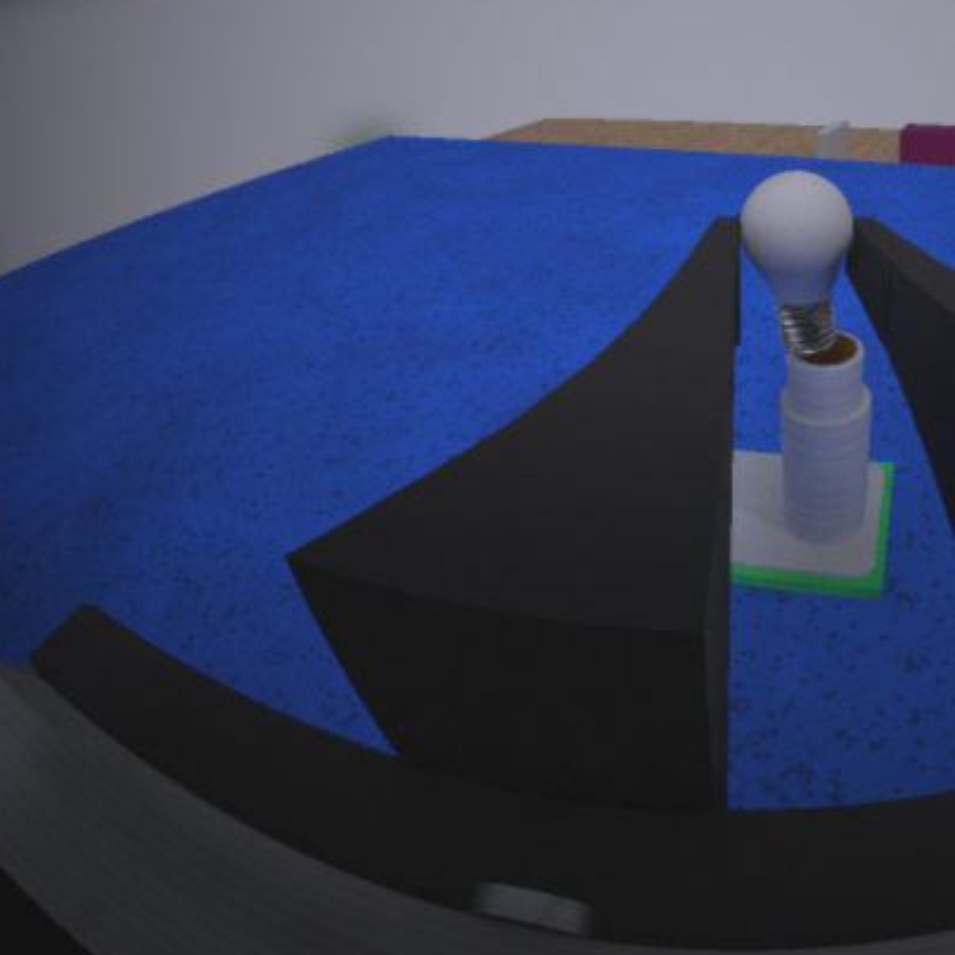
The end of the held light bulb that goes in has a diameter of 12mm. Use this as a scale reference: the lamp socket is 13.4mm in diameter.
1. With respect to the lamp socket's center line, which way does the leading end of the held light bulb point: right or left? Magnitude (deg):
3.8° right
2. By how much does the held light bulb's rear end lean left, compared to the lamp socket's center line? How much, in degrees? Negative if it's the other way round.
3.8
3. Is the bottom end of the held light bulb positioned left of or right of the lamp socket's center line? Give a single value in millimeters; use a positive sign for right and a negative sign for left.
-4
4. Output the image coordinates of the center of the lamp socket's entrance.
(825, 348)
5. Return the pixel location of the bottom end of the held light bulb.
(808, 340)
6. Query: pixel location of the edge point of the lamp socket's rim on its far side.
(824, 332)
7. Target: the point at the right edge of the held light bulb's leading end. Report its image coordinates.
(835, 338)
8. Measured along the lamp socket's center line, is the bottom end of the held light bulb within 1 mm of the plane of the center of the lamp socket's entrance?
yes
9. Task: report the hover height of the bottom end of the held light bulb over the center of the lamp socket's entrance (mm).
1
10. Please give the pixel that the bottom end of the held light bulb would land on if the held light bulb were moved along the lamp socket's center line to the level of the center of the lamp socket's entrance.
(808, 343)
